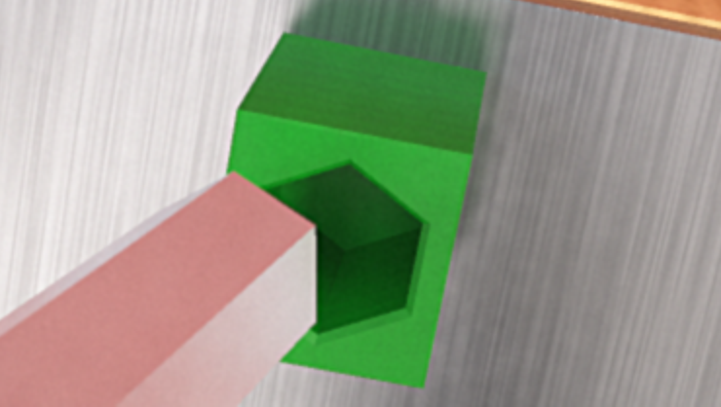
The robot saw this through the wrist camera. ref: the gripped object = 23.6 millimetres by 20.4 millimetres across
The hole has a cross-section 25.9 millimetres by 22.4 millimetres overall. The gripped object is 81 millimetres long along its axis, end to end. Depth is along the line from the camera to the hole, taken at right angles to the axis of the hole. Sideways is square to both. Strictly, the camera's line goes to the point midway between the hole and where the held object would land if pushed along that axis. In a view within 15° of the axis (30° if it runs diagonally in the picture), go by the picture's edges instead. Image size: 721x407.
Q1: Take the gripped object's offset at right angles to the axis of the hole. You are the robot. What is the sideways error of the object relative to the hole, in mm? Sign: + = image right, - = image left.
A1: -10.7 mm
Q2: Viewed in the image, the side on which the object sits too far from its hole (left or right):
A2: Left
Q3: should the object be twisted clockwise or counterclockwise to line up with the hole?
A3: clockwise
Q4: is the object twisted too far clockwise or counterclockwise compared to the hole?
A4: counterclockwise
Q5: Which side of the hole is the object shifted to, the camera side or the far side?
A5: The camera side, 5.0 mm.
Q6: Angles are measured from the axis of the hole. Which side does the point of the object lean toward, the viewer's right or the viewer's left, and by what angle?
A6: The viewer's right, 13°
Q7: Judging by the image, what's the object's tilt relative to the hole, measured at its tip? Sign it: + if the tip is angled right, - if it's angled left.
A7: 13°
